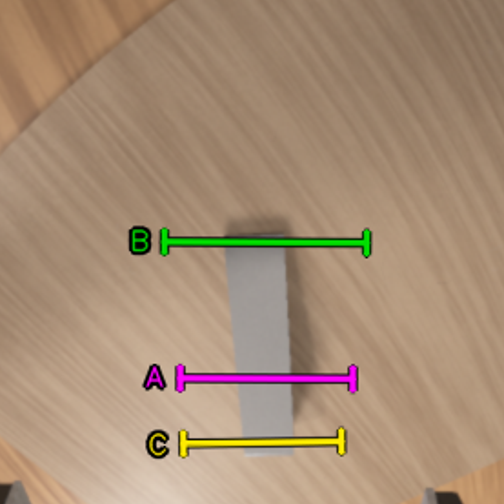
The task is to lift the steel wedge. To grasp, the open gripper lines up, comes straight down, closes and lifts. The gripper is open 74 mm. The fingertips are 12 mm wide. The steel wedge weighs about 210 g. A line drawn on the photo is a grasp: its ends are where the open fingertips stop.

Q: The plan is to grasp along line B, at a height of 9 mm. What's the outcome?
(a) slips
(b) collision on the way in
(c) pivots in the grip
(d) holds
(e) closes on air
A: e
